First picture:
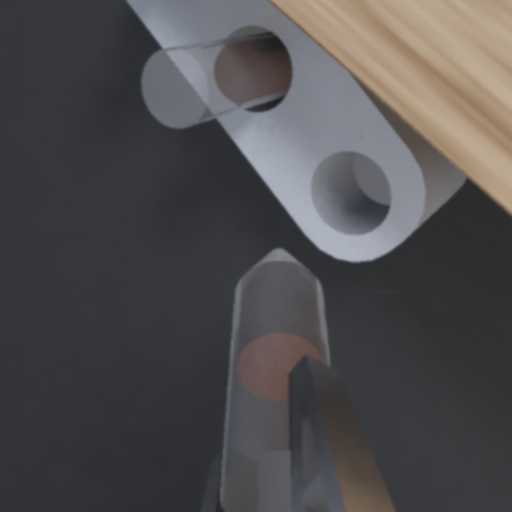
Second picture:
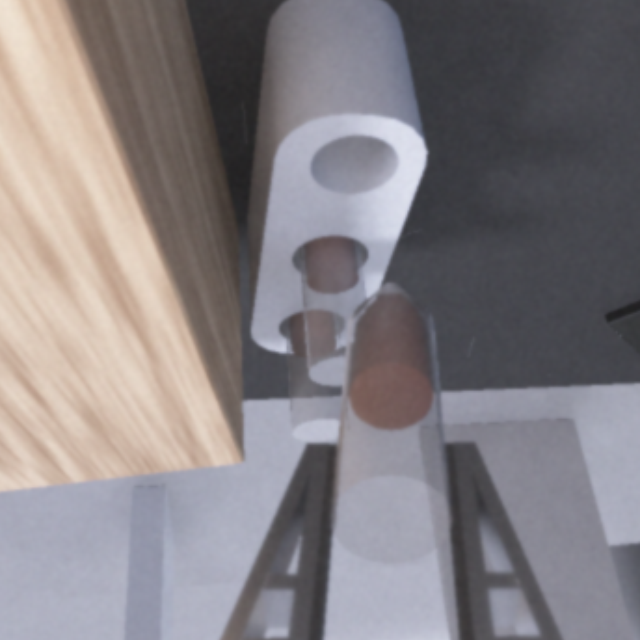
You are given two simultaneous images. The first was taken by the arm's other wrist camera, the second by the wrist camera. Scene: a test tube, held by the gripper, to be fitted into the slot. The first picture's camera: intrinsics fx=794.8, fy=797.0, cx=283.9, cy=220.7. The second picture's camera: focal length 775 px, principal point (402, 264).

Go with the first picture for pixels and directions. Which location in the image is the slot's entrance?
(350, 193)

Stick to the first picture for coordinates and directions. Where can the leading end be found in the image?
(278, 257)

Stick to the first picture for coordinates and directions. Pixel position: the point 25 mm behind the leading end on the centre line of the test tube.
(279, 351)

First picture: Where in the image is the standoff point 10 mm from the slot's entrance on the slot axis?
(329, 207)

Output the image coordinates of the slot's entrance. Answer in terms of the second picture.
(354, 165)

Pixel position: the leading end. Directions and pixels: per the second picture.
(391, 291)

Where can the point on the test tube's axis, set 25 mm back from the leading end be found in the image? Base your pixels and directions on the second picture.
(391, 381)

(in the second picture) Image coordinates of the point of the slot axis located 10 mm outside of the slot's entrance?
(360, 207)

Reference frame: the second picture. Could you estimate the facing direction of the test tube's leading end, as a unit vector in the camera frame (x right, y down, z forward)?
[-0.01, -0.47, 0.88]

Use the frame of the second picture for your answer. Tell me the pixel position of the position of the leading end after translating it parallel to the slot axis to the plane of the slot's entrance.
(371, 159)

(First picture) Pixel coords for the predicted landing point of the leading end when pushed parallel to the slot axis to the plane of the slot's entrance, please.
(346, 210)

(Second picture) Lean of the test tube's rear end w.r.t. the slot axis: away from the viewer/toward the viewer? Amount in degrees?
Toward, 29 degrees

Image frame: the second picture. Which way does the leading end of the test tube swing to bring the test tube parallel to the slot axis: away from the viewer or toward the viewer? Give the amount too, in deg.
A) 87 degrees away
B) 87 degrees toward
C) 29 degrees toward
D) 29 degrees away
C

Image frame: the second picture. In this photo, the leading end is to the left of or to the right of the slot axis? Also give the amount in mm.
Right, 3 mm

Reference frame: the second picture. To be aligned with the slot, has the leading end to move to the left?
Yes

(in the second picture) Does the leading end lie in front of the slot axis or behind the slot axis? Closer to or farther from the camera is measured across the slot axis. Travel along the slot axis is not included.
In front

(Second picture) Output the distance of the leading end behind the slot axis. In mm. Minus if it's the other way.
-1

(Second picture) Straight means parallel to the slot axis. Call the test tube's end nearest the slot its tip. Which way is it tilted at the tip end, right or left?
right

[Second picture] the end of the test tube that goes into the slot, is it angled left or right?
right

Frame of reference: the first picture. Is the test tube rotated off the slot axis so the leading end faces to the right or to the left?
Left

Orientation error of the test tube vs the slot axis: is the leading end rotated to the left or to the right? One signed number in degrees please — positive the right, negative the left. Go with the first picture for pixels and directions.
-27
